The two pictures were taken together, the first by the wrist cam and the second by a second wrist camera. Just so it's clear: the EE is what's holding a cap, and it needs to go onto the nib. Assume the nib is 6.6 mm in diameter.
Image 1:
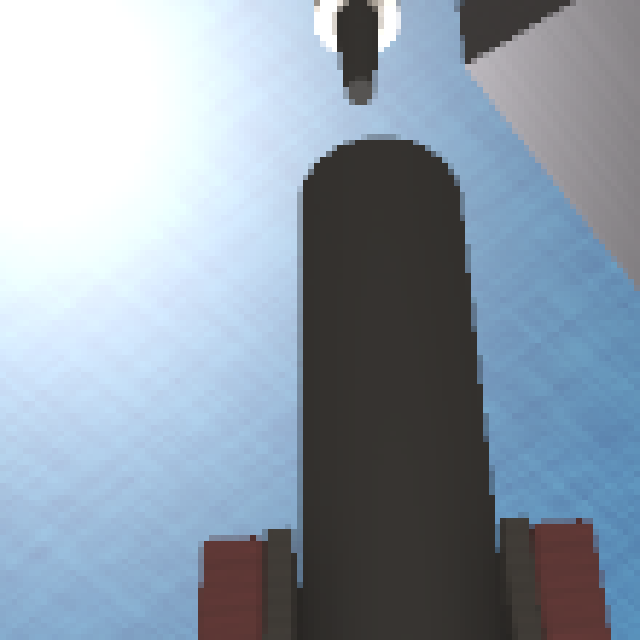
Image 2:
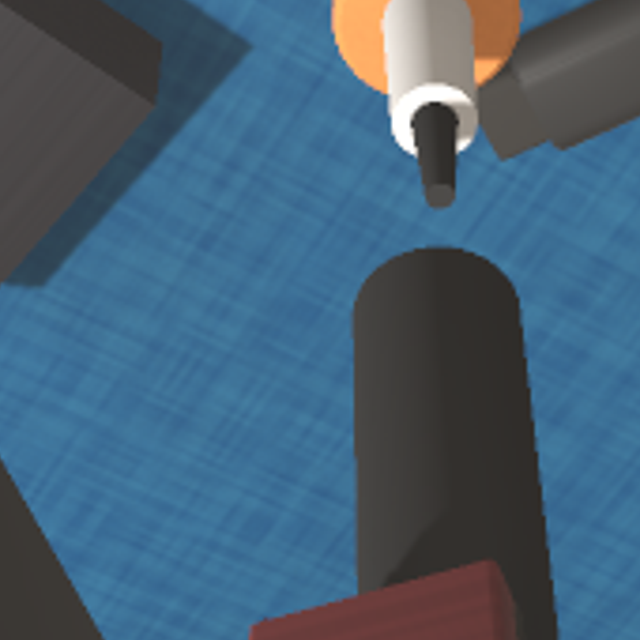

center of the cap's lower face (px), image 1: (380, 202)
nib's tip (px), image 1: (360, 92)
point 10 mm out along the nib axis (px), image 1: (363, 175)
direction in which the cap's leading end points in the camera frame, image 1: [-0.03, -0.58, 0.81]
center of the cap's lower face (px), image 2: (436, 313)
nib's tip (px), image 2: (440, 196)
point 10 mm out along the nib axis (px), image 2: (446, 282)
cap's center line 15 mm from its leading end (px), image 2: (446, 466)
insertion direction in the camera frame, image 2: [-0.03, -0.58, 0.81]
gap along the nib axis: 12 mm
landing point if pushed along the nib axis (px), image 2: (429, 212)
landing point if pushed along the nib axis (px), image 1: (374, 104)
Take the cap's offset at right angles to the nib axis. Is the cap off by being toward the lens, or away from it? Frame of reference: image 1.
Away from the lens, 1 mm.
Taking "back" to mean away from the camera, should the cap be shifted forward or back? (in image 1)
forward
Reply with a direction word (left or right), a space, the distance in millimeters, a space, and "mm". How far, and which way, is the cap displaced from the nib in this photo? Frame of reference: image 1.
right 1 mm
